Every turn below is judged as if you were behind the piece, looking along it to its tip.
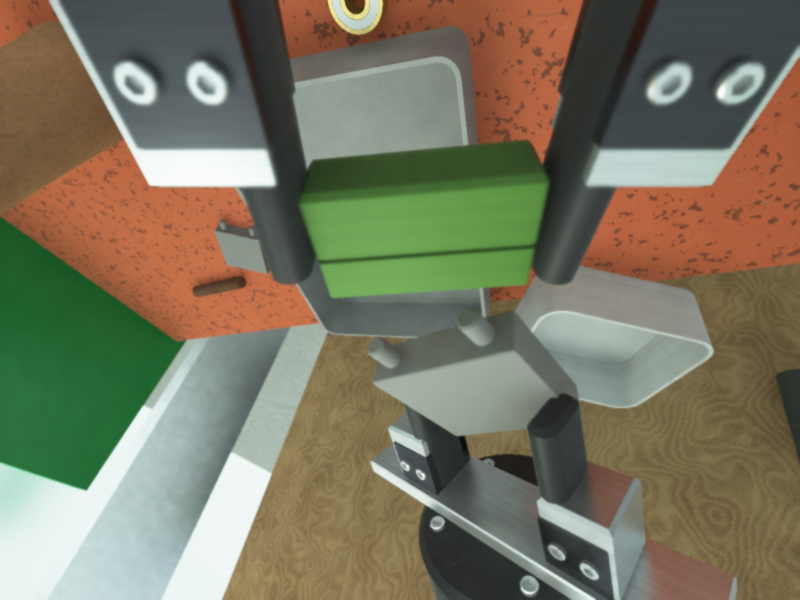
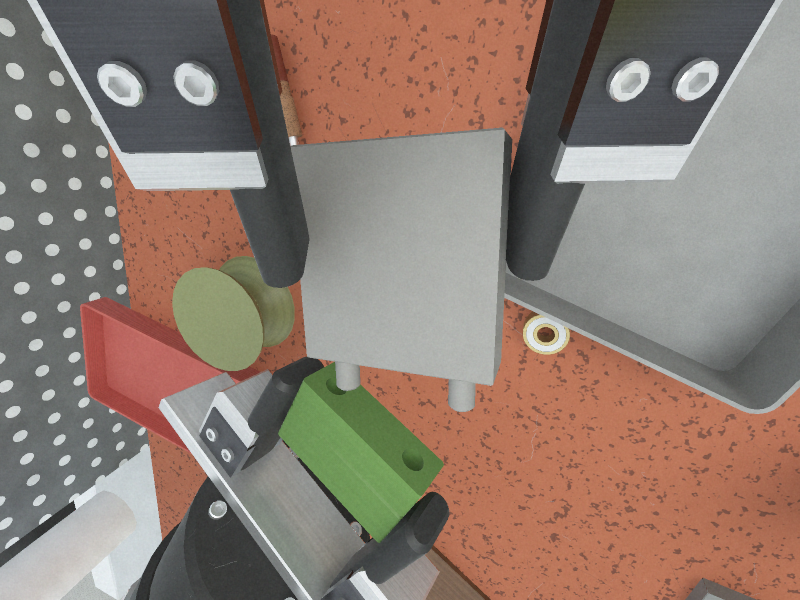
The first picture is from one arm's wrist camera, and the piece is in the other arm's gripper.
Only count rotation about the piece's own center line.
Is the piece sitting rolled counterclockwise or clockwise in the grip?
Clockwise
